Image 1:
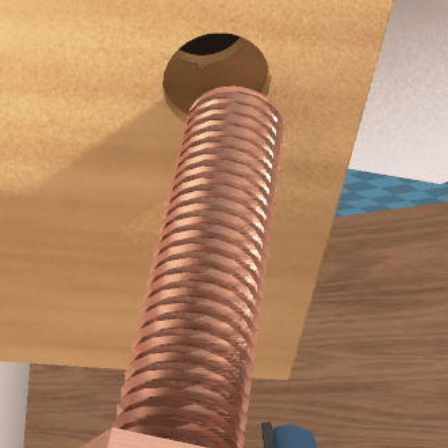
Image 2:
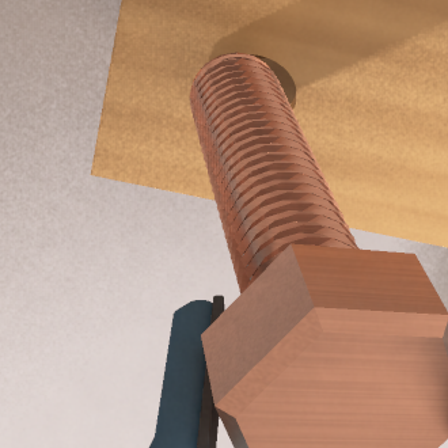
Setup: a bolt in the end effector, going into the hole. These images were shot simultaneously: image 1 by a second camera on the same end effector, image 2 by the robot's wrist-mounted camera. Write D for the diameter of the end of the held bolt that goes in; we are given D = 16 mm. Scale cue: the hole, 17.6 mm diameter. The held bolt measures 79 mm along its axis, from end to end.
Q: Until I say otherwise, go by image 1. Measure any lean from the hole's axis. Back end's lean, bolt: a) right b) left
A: b

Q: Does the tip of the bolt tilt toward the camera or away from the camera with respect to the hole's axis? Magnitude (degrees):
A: toward, 9°

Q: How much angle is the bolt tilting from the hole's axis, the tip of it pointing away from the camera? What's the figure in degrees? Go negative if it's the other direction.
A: -9

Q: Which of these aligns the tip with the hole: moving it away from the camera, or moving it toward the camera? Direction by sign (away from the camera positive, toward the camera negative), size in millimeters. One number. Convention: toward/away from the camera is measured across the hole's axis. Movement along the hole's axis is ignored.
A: -4.6

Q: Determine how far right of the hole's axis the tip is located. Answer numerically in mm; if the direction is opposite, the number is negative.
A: 1.8

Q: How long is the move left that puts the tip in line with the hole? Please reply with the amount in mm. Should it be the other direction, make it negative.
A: 1.8
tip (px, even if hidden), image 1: (235, 122)
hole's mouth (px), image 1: (216, 83)
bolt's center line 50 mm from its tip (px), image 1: (188, 379)
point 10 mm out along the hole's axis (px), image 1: (221, 113)
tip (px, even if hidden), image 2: (234, 92)
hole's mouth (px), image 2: (248, 94)
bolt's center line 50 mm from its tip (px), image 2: (295, 258)
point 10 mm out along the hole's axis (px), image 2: (245, 128)
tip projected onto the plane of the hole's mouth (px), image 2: (236, 74)
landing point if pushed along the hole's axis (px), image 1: (232, 105)

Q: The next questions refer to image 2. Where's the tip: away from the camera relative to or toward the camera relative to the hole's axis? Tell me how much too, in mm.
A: toward, 4.2 mm

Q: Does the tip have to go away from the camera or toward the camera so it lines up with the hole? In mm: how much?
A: away, 4.2 mm

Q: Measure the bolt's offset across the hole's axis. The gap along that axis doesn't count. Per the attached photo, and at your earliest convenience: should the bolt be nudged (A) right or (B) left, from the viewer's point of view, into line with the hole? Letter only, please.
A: A

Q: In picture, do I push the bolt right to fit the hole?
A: Yes
